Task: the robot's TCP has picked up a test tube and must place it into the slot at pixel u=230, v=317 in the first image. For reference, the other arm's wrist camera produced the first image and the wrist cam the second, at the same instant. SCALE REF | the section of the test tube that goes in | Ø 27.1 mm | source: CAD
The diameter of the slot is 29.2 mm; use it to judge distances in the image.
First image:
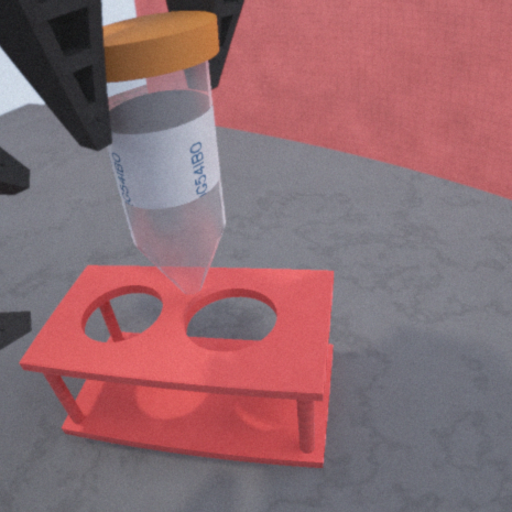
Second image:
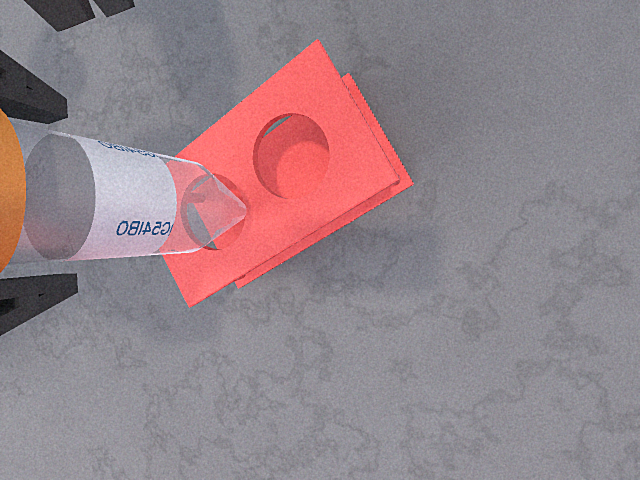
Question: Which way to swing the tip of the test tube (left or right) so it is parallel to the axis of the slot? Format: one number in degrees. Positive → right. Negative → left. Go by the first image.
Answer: 1
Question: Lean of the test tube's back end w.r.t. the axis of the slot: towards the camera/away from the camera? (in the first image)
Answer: Towards
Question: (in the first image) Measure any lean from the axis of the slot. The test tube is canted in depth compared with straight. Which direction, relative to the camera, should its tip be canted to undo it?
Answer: Toward the camera
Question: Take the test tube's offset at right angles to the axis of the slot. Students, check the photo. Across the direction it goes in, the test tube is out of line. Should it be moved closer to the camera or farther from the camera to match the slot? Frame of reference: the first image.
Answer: Closer
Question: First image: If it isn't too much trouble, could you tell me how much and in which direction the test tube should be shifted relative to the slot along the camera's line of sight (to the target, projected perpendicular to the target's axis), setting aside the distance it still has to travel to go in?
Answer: 11.9 mm toward the camera
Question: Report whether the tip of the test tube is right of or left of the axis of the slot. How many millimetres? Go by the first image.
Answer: Left, 9.8 mm
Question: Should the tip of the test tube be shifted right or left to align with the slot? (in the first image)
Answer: Right
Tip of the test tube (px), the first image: (191, 287)
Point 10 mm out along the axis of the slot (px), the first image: (225, 292)
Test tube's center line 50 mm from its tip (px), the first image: (162, 145)
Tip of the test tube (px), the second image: (238, 210)
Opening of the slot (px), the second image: (211, 212)
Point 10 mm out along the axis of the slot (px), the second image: (194, 213)
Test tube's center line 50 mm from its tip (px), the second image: (101, 200)
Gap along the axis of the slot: 5.7 mm
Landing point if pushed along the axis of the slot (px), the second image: (247, 210)
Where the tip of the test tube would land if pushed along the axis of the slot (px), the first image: (194, 300)
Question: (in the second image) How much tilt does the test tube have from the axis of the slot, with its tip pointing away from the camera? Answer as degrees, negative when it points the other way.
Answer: -6
